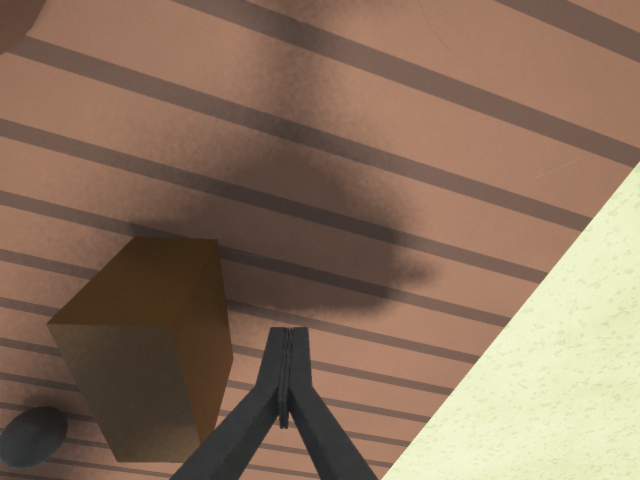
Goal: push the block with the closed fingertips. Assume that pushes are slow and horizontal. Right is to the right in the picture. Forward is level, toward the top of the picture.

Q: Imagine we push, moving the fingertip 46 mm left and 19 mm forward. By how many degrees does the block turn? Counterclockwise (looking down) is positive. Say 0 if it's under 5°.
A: 33

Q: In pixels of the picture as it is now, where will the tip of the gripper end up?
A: [174, 308]

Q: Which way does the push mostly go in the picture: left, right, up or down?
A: left

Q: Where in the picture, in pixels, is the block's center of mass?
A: [169, 347]

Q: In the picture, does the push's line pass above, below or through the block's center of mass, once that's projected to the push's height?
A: Above it
